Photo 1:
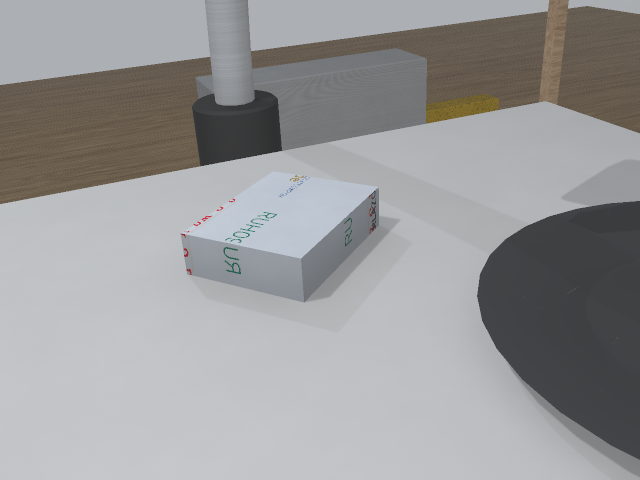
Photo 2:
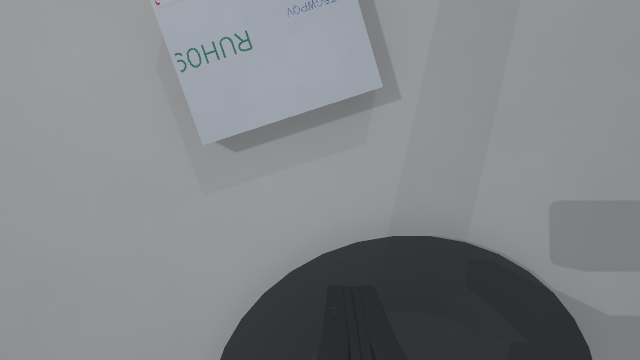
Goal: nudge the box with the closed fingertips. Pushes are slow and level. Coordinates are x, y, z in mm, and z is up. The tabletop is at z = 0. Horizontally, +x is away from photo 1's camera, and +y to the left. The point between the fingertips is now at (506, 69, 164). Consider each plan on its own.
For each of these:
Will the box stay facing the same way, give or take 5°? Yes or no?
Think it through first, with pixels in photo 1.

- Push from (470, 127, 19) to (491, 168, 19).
Center of mass: (286, 228)
Path: (339, 280) to (267, 264)
Looking along the push, its line passes 53 mm left of the center of mass.
Pushing on the left turns it clockwise.
Answer: No

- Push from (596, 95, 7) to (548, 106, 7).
Center of mass: (286, 228)
Path: (380, 203) to (370, 233)
Looking along the push, its line passes 52 mm left of the center of mass.
Pushing on the left turns it clockwise.
Answer: No

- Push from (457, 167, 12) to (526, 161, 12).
Center of mass: (286, 228)
Path: (265, 307) to (283, 246)
The line of the push goes through the center of mass.
That leaves almost no lever to turn it.
Answer: Yes

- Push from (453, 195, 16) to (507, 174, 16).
Center of mass: (286, 228)
Path: (211, 307) to (259, 256)
Looking along the push, its line passes 1 mm right of the center of mass.
That leaves almost no lever to turn it.
Answer: Yes

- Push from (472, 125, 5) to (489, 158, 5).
Center of mass: (286, 228)
Path: (344, 301) to (285, 287)
Looking along the push, its line passes 50 mm left of the center of mass.
Pushing on the left turns it clockwise.
Answer: No

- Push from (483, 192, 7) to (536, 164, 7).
Center of mass: (286, 228)
Path: (225, 291) to (279, 246)
Looking along the push, its line passes 1 mm right of the center of mass.
That leaves almost no lever to turn it.
Answer: Yes

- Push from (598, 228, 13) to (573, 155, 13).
Center of mass: (286, 228)
Path: (194, 203) to (295, 213)
Looking along the push, its line passes 27 mm left of the center of mass.
Pushing on the left turns it clockwise.
Answer: No
